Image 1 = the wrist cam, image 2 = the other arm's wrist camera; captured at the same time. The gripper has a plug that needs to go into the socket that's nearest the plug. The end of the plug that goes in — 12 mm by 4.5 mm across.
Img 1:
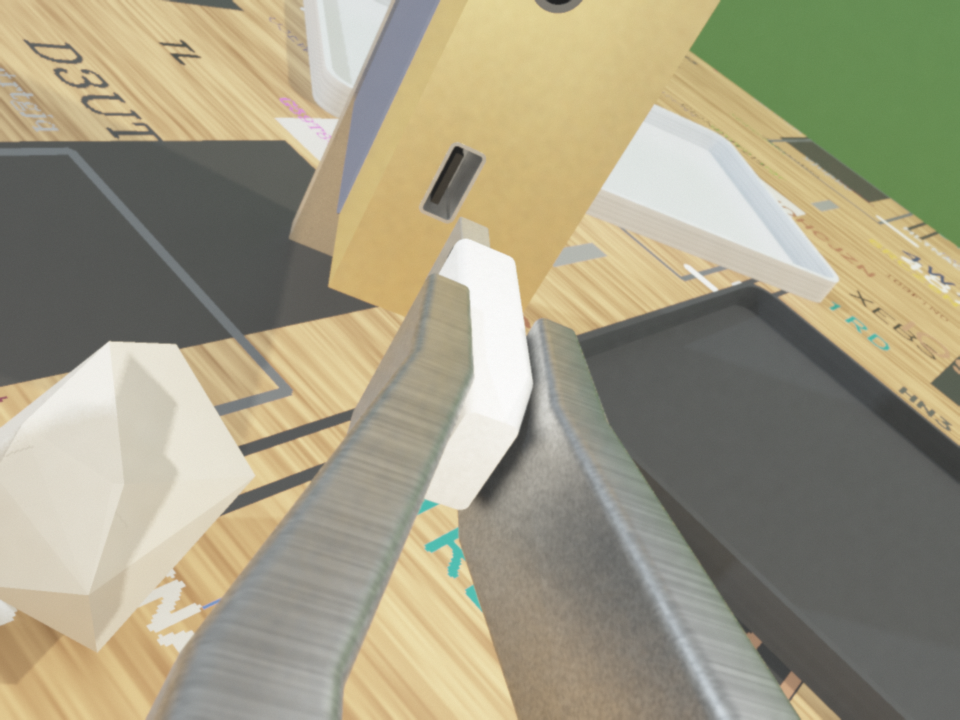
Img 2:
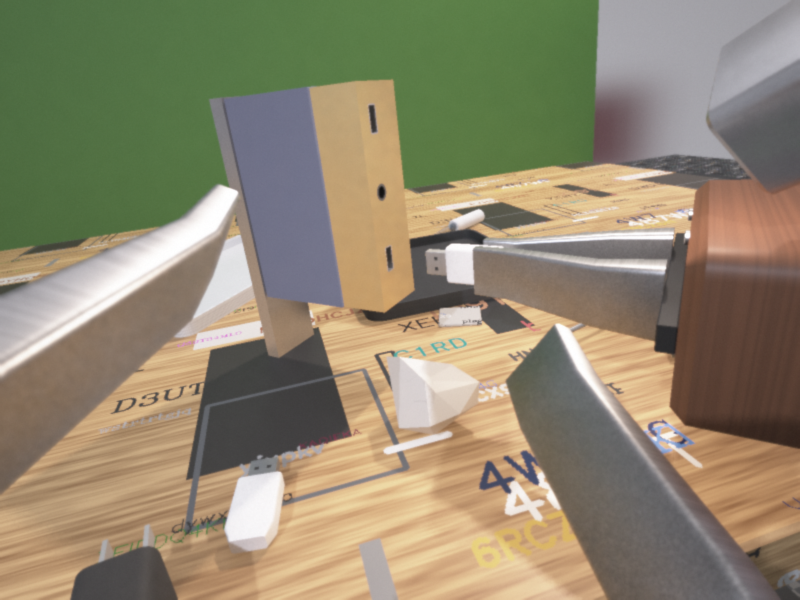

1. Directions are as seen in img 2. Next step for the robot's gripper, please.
It's lined up and straight, so slide it straight in.
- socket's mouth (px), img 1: (452, 183)
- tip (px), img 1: (455, 255)
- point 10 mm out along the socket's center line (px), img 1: (453, 212)
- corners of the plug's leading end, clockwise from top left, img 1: (460, 215), (489, 227), (451, 293), (423, 281)
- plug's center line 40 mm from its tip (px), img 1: (465, 437)
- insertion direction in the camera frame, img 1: [-0.05, -0.59, 0.81]
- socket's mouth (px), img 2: (389, 258)
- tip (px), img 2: (428, 261)
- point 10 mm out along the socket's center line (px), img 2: (405, 259)
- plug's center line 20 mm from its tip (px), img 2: (464, 264)
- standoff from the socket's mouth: 23.2 mm
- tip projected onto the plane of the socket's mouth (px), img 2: (389, 258)
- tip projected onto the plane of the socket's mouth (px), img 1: (452, 183)
